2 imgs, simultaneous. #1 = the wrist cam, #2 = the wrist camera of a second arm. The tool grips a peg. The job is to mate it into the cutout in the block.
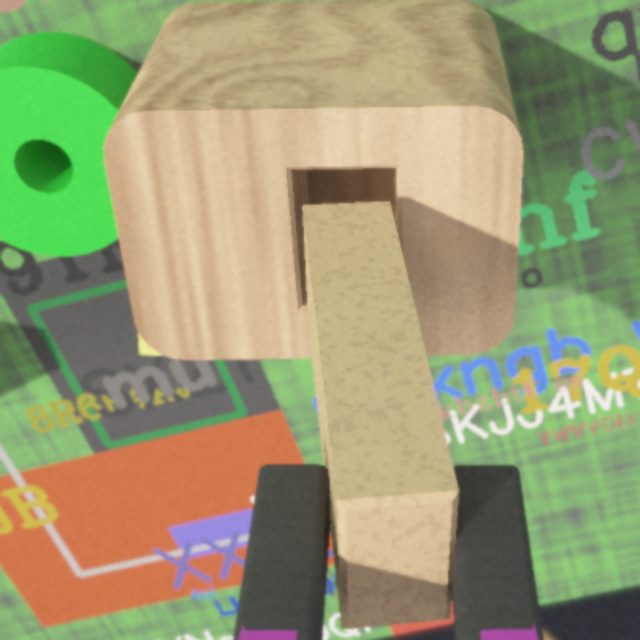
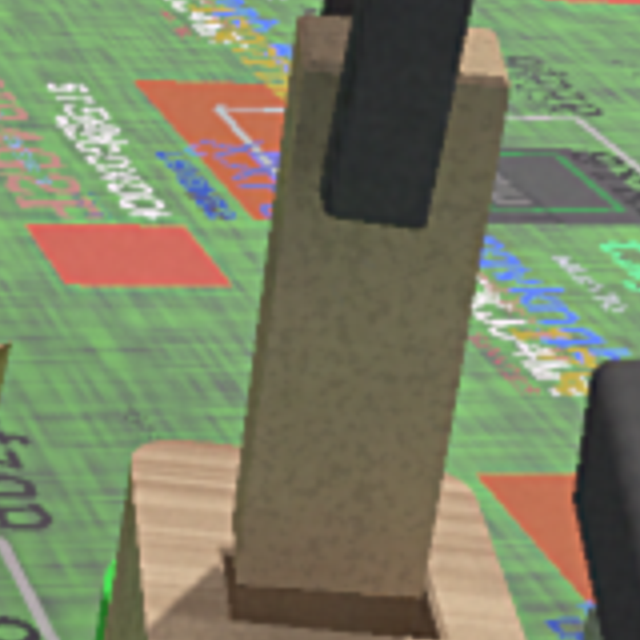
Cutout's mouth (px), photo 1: (347, 241)
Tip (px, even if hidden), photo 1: (347, 260)
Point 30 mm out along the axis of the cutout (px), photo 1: (341, 334)
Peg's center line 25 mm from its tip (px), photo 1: (361, 345)
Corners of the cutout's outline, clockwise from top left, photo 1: (290, 171), (396, 169), (399, 305), (302, 307)
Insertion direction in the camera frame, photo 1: [-0.02, -0.60, 0.80]
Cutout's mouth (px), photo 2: (330, 592)
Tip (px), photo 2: (324, 562)
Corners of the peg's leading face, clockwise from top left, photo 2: (238, 527), (404, 539), (413, 598), (242, 586)
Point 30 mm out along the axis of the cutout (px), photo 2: (371, 380)
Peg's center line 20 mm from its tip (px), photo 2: (344, 429)
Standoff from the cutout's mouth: 4 mm
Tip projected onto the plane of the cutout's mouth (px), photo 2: (319, 591)
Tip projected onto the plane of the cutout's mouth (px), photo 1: (348, 249)
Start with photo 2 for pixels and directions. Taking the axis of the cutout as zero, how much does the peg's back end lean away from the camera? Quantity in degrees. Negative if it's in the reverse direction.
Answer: -7.2
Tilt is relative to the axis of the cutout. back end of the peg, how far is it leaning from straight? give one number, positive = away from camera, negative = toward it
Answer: -7.2°
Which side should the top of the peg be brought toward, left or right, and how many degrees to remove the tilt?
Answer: Right, 1.7°
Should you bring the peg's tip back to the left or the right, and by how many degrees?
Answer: The left, 1.7°
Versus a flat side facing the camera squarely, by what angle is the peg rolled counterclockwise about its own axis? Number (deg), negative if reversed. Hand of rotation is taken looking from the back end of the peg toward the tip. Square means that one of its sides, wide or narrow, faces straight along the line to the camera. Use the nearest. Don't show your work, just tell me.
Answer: 8.7
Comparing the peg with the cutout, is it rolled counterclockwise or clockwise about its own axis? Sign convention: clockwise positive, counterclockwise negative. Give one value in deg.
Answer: 1.6
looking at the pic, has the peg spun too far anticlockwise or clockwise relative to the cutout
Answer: clockwise
